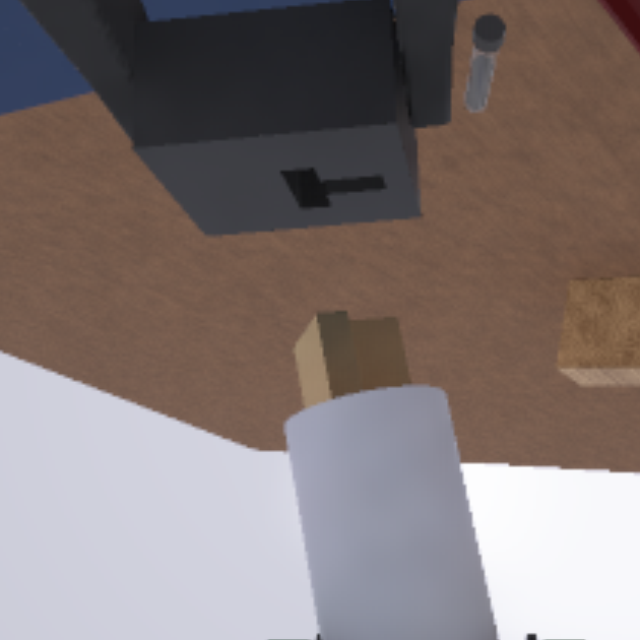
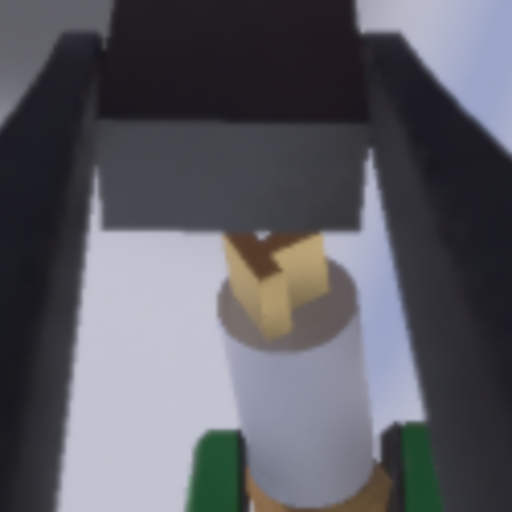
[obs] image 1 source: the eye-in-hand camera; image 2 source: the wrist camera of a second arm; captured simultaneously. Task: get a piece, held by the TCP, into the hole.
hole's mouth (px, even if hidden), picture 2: [278, 151]
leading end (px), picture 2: [277, 241]
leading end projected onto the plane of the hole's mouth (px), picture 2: [281, 138]
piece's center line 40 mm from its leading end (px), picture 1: [402, 605]
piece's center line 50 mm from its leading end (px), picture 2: [309, 441]
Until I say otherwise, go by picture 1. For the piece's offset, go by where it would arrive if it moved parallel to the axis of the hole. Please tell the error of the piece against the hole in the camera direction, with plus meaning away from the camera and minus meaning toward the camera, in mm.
+2.7 mm
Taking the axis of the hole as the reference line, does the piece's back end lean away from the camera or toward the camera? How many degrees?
toward, 1 degree
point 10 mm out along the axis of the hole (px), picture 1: [339, 250]
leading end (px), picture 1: [349, 325]
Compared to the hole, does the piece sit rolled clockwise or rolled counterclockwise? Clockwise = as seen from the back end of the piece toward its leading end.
clockwise
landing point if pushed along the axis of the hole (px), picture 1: [344, 193]
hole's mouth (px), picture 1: [337, 186]
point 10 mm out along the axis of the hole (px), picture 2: [276, 202]
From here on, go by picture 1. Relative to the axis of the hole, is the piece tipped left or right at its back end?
right
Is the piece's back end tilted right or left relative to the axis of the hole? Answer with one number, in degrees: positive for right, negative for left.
8
